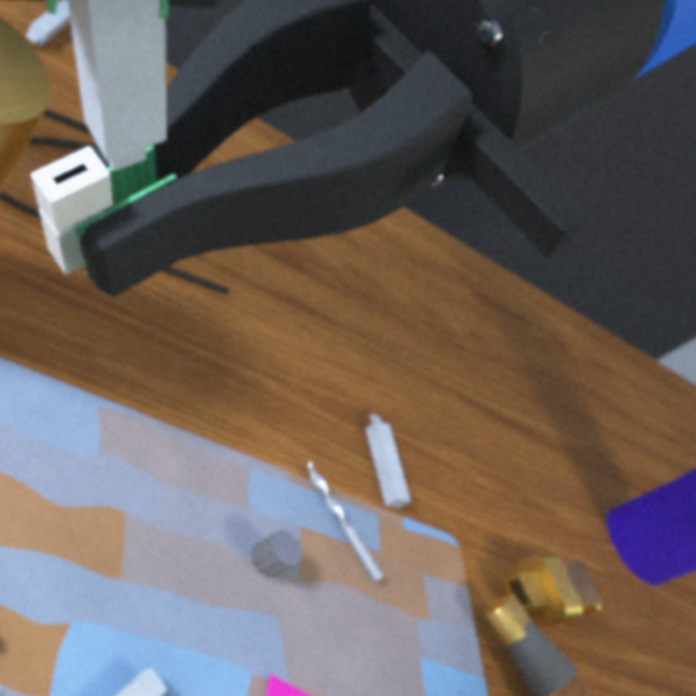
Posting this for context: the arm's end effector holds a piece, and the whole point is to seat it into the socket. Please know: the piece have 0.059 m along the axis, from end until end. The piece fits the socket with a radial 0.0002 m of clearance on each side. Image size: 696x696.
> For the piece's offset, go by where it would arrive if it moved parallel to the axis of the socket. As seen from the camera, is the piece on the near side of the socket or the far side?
near

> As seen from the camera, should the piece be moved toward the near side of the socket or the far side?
far

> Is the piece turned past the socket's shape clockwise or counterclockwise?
clockwise

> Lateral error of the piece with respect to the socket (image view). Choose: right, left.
Right

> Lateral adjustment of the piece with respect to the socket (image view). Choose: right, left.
Left
